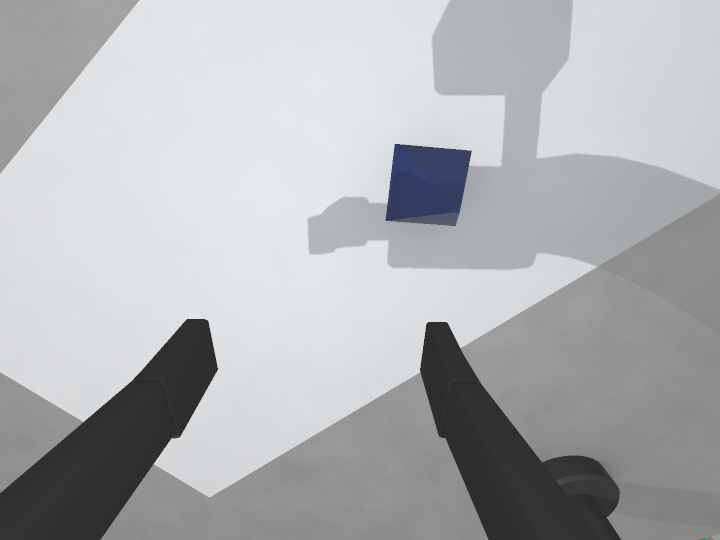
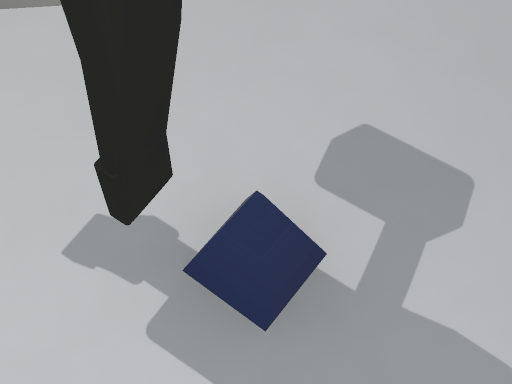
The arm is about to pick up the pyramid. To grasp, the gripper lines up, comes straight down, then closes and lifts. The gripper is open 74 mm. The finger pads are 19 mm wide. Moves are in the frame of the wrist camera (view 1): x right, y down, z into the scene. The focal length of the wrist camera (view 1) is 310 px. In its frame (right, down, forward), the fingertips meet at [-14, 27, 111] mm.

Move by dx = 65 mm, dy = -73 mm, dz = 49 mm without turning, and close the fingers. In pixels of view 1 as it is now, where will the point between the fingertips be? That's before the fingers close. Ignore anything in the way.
[457, 180]

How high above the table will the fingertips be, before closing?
29 mm

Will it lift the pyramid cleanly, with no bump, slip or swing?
Yes.

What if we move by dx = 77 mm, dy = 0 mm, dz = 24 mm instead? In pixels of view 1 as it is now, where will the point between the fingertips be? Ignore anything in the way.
[504, 332]

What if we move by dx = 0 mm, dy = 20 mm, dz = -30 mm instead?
[304, 453]

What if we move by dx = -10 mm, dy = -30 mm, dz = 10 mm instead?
[298, 262]
